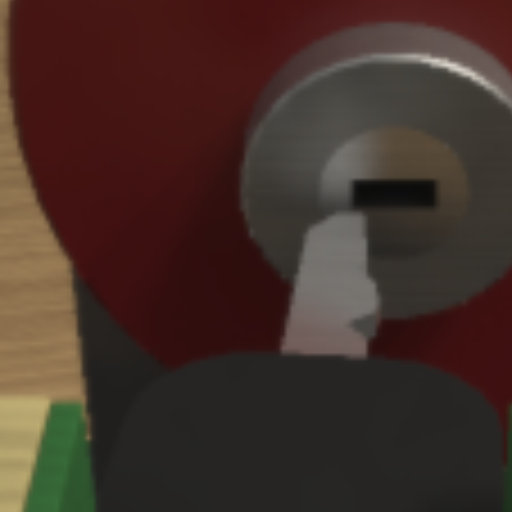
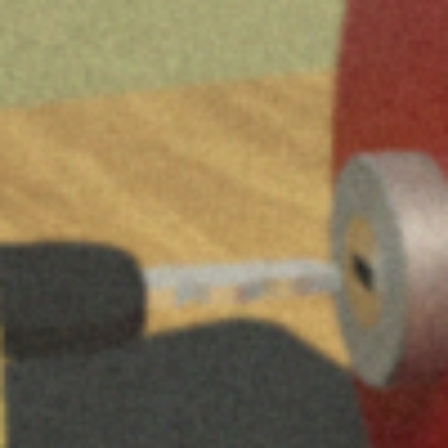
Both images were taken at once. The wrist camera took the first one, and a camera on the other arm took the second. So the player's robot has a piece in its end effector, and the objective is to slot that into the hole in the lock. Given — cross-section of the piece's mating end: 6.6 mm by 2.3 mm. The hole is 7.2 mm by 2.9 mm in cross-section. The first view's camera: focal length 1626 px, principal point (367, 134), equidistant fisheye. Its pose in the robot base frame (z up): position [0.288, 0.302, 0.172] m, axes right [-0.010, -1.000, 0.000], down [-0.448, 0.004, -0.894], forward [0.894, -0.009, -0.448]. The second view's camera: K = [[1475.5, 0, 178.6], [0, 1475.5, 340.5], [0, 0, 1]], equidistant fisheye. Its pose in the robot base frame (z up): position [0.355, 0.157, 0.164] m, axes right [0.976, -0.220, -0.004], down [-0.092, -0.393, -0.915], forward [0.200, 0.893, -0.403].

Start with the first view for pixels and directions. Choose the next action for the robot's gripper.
Tilt the piece's rear end 5 degrees to the right, pivoting on its leading end. Shift the piece 4 mm to the right and 2 mm toward the viewer. Then push it straight in.
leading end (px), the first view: (351, 224)
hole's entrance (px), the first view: (393, 194)
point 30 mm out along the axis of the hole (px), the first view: (404, 404)
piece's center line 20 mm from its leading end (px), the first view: (327, 360)
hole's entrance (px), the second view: (363, 272)
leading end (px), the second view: (337, 278)
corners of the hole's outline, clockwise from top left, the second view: (353, 248), (375, 271), (373, 296), (352, 273)
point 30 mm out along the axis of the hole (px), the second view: (91, 295)
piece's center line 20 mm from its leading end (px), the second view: (159, 288)
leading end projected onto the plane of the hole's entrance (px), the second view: (352, 277)
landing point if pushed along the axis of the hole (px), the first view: (351, 214)
